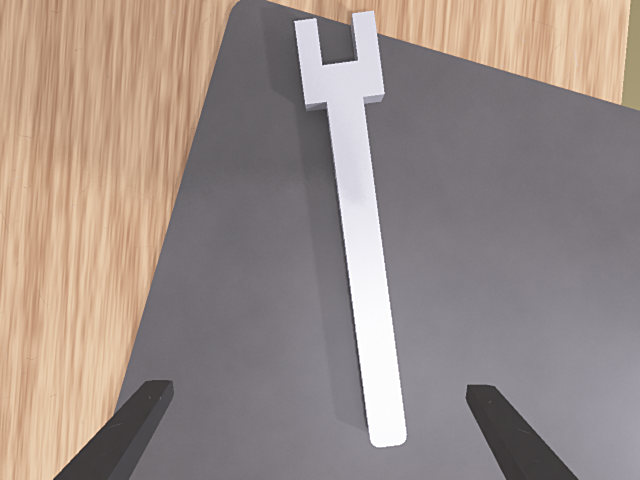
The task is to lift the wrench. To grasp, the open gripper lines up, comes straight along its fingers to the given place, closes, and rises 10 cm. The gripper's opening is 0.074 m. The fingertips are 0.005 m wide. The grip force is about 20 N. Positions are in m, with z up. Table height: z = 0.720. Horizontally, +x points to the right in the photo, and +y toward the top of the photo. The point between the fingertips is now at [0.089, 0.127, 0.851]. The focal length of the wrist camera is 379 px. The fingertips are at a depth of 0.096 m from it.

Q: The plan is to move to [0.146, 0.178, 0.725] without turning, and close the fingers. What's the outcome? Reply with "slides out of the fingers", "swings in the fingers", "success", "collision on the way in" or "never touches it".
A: collision on the way in

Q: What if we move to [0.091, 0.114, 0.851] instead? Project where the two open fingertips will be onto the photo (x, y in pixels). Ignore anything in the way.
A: [180, 436] and [472, 440]

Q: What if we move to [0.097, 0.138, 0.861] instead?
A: [188, 357] and [517, 362]
